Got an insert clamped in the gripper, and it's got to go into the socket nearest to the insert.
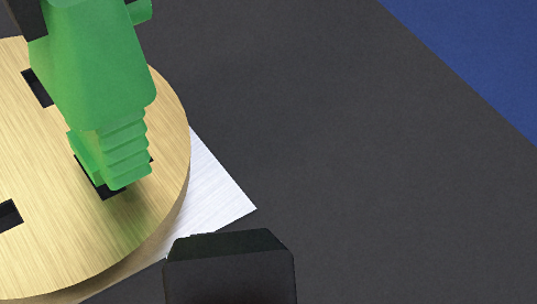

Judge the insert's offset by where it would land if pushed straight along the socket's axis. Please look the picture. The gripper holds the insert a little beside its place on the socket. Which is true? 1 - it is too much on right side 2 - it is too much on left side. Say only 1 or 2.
2

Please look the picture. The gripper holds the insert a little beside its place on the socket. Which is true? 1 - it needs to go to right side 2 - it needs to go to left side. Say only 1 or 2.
1

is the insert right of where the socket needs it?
no
